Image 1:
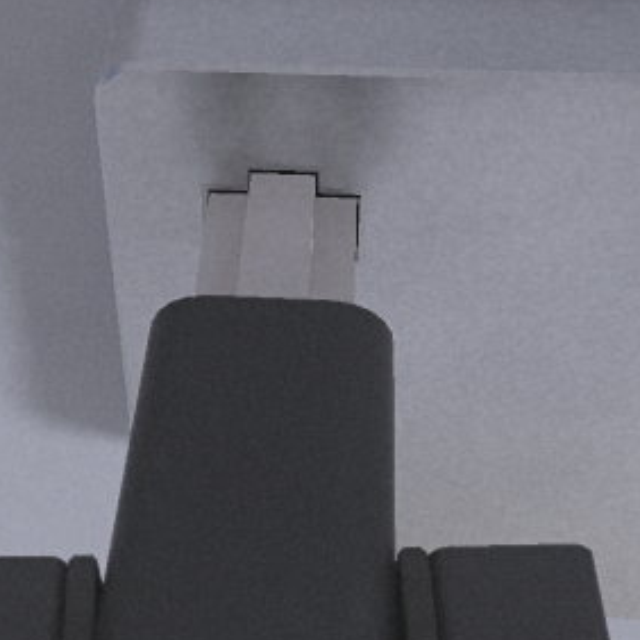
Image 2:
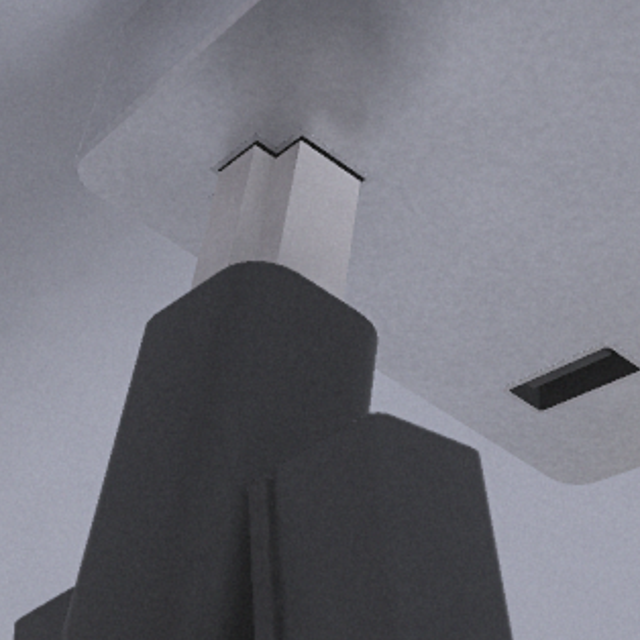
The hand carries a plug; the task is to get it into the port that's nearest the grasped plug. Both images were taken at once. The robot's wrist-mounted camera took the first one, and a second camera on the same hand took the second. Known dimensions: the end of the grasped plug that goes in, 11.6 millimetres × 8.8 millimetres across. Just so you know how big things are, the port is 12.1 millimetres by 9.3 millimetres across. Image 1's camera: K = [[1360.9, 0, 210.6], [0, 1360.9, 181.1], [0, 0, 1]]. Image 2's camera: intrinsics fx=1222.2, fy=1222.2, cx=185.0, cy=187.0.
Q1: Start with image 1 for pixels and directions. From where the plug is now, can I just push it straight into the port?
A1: Yes. It's lined up and straight, so push it straight in.
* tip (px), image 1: (283, 225)
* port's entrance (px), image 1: (283, 225)
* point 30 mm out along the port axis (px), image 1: (256, 535)
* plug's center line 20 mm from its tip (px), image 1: (266, 415)
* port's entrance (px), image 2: (288, 189)
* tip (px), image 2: (286, 189)
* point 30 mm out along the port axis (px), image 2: (227, 501)
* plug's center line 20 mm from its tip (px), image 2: (248, 383)
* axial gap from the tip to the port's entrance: 0.2 mm
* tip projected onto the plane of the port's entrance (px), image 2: (287, 188)
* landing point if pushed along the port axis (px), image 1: (283, 224)
